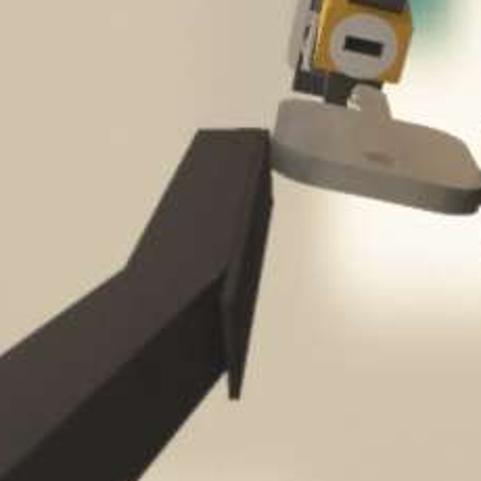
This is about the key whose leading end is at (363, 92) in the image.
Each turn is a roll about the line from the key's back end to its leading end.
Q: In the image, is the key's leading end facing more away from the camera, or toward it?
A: Away
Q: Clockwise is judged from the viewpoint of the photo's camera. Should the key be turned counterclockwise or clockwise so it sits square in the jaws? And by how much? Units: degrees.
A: 14° counterclockwise
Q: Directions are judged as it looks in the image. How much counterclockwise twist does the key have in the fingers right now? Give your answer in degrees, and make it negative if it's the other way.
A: -14
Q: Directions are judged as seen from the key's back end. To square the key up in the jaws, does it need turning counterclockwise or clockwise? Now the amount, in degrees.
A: 14° counterclockwise
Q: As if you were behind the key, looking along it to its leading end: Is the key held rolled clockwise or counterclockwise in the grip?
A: Clockwise
